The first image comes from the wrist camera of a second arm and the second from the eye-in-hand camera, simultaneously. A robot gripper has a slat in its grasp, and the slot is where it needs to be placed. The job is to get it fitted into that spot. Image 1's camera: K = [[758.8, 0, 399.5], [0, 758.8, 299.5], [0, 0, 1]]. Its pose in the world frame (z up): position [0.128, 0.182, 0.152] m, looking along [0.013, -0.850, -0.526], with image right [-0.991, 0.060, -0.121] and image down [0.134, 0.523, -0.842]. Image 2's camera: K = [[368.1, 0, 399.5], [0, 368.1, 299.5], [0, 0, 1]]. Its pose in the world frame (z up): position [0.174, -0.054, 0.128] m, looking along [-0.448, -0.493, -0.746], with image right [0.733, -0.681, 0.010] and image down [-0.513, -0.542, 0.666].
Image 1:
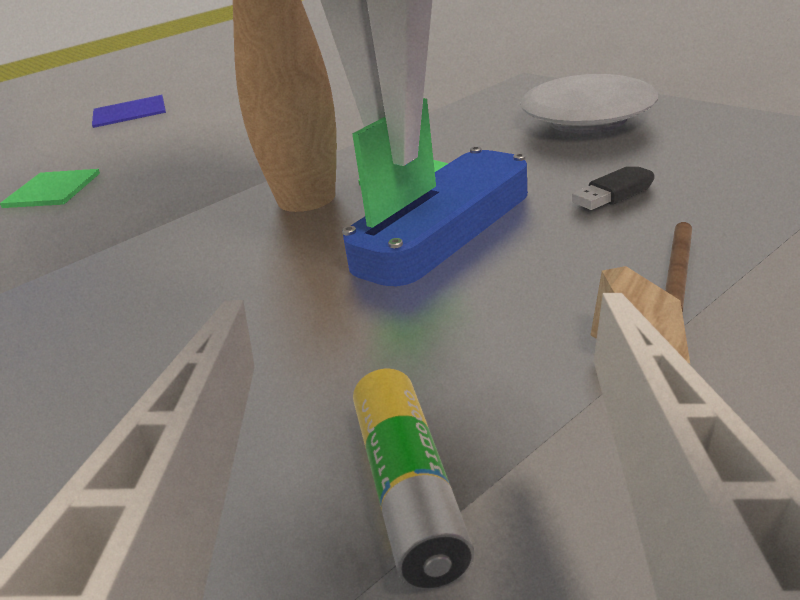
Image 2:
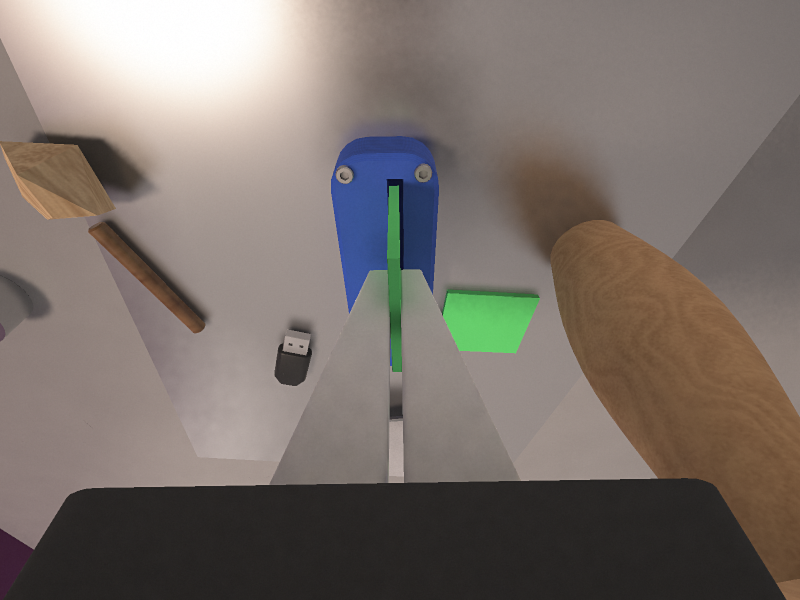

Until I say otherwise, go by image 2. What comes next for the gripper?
It's lined up and straight, so guide it straight in.
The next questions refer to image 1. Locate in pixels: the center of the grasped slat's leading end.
(402, 205)
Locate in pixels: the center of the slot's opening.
(403, 211)
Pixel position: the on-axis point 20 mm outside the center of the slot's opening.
(397, 166)
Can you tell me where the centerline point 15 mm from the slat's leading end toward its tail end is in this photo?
(398, 172)
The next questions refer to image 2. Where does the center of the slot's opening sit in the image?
(396, 240)
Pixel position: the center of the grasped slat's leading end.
(395, 243)
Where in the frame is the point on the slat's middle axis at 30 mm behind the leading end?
(395, 302)
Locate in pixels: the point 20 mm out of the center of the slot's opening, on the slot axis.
(396, 274)
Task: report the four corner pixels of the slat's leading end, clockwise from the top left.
(389, 185), (398, 185), (400, 290), (392, 290)
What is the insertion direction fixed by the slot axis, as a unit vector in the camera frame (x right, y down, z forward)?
[-0.01, -0.67, 0.75]
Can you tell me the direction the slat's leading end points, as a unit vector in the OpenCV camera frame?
[-0.01, -0.67, 0.74]
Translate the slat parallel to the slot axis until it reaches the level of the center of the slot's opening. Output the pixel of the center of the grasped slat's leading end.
(395, 239)
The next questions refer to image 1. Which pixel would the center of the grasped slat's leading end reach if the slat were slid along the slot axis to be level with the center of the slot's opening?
(403, 212)
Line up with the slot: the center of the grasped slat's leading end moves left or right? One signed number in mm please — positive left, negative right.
0.0
